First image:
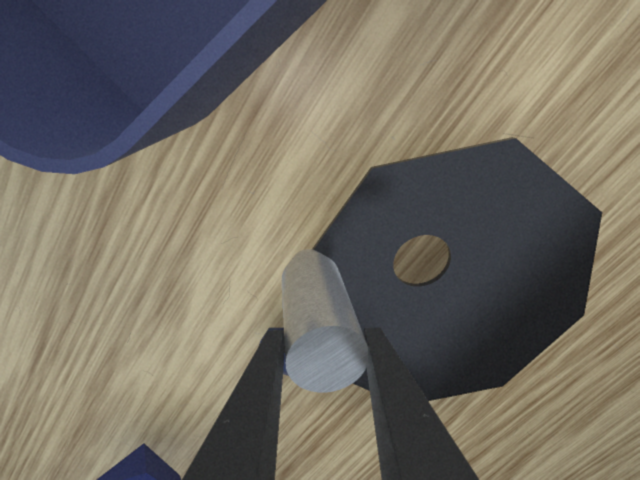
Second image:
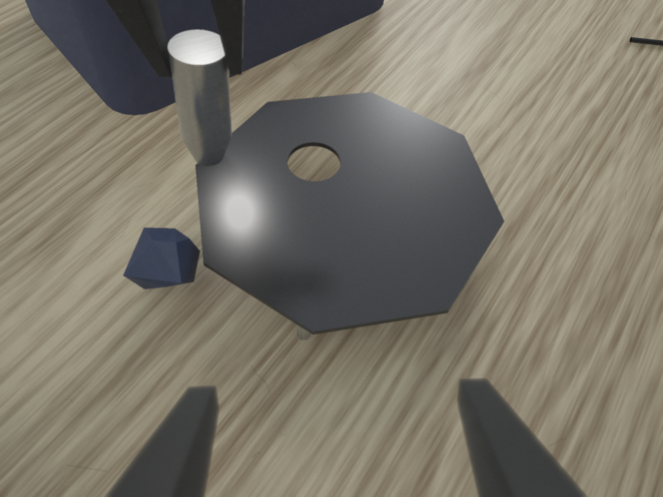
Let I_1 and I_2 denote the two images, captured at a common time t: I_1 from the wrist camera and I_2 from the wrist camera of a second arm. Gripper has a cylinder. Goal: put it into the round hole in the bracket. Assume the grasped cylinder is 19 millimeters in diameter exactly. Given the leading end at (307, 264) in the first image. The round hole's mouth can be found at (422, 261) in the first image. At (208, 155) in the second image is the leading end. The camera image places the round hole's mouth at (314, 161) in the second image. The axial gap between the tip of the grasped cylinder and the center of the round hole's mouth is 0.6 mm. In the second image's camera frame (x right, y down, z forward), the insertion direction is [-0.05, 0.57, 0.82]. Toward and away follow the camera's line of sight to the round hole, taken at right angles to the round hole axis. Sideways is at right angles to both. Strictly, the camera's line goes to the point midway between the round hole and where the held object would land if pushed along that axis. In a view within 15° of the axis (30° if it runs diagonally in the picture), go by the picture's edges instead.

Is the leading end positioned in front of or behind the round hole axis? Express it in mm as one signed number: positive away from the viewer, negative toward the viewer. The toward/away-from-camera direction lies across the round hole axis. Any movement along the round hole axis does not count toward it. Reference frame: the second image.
6.1
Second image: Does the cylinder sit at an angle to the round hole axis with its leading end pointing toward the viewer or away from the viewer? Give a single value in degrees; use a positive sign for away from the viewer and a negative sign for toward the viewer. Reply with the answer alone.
-2
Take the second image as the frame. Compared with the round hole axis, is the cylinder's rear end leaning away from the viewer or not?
yes
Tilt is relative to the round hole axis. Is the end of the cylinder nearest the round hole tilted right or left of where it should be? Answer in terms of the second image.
left
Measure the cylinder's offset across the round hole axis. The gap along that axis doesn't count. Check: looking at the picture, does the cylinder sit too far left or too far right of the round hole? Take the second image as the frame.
Too far left
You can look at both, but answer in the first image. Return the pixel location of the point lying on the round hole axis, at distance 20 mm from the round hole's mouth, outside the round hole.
(443, 292)
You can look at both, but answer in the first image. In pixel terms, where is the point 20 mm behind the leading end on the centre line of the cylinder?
(313, 294)
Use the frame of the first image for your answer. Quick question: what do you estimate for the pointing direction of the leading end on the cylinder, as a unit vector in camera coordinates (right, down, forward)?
[-0.13, -0.40, 0.91]
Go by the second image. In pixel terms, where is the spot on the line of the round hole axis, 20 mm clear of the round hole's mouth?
(315, 123)
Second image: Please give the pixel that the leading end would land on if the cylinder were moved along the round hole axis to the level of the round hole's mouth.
(208, 156)
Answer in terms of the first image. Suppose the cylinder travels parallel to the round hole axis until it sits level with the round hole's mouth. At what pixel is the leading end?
(307, 263)
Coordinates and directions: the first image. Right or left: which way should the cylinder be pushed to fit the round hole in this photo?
It should be pushed to the right.
